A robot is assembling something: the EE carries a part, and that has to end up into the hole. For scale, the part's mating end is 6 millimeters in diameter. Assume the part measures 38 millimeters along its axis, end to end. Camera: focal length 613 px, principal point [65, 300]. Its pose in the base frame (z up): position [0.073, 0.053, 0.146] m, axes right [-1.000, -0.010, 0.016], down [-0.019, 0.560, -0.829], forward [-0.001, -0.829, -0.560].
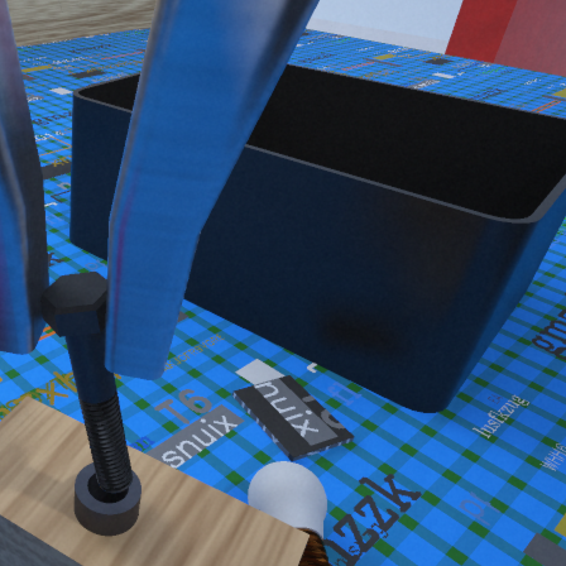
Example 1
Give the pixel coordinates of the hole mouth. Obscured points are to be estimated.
[108, 486]

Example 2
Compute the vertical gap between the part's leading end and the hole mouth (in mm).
6.3 mm

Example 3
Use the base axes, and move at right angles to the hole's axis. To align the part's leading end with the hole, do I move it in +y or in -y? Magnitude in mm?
-y, 3.8 mm

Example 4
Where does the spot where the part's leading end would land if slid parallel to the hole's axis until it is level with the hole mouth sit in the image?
[113, 504]

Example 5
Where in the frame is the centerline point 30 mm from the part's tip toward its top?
[85, 335]

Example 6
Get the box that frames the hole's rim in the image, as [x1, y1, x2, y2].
[87, 469, 128, 503]

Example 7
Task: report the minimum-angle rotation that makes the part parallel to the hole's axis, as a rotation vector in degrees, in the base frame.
[-1, -11, 0]

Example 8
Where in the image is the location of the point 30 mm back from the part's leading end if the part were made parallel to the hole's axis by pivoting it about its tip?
[128, 335]

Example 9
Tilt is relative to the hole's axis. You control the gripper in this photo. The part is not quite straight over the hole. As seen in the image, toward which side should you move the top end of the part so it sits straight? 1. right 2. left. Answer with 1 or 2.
1

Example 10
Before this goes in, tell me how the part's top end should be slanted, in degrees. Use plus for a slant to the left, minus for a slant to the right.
-11°

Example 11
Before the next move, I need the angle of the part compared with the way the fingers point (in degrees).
13°

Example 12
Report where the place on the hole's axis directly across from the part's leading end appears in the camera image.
[110, 461]

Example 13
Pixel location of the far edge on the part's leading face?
[116, 466]

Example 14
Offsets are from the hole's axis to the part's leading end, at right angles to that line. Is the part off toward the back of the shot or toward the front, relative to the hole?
Toward the front

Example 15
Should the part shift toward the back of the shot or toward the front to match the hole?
Toward the back

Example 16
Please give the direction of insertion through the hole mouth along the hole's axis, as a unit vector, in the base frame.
[0.00, 0.00, -1.00]

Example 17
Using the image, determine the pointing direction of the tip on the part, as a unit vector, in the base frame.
[-0.20, 0.02, -0.98]

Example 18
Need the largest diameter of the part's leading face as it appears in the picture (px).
35 px

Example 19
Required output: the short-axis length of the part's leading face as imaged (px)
27 px

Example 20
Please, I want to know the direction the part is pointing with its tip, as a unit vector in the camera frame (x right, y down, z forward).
[0.18, 0.83, 0.53]

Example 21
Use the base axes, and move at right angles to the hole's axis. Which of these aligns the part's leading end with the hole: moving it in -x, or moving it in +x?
+x

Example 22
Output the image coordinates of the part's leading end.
[115, 479]

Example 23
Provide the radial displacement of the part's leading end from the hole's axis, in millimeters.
3.9 mm

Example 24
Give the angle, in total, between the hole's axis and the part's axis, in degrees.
11°
